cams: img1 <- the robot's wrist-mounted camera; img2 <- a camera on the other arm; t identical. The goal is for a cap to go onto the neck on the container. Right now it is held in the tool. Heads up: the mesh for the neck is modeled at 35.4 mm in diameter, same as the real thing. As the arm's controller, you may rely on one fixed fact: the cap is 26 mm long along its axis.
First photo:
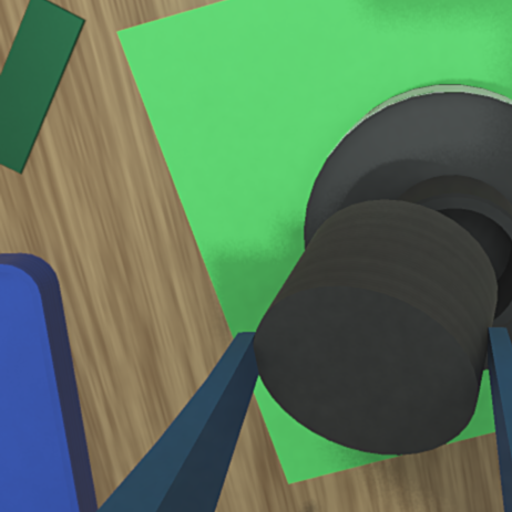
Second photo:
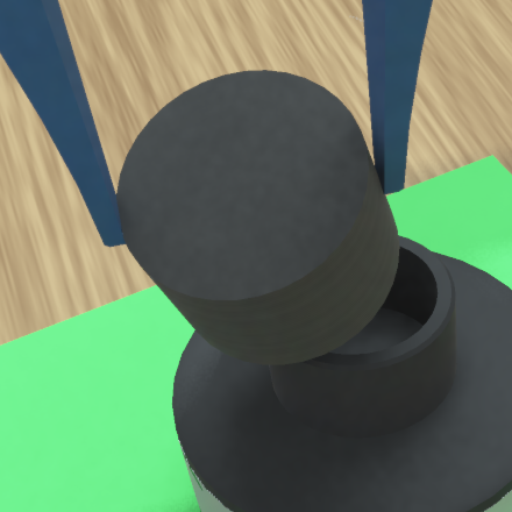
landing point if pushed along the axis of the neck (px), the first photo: (402, 264)
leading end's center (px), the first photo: (400, 281)
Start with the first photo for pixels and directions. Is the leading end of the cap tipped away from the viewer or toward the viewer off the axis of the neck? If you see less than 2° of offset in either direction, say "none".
toward
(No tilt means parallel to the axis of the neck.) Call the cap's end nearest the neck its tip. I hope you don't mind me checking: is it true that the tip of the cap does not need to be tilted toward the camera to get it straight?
Yes
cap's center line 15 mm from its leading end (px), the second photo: (261, 216)
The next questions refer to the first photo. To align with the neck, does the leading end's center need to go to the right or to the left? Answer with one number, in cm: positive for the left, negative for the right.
-1.12
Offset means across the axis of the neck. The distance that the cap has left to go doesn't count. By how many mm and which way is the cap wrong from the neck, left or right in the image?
11.2 mm left
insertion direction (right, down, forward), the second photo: [0.04, 0.64, 0.77]
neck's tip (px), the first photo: (454, 272)
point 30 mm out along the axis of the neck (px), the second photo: (342, 160)
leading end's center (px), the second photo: (286, 258)
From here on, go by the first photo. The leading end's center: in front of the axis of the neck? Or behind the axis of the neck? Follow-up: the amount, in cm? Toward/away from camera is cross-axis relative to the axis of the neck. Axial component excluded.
in front, 0.15 cm
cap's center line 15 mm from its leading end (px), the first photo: (380, 332)
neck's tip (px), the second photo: (356, 294)
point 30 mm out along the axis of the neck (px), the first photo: (459, 333)
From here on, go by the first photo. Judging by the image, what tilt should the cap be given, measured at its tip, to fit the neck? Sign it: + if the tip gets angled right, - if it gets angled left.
-11°
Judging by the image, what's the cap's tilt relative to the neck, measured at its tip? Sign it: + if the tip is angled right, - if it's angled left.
11°
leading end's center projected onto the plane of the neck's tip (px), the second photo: (293, 299)
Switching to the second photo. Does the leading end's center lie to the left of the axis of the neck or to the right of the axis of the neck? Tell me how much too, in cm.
left, 1.13 cm
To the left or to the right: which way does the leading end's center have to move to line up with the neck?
right
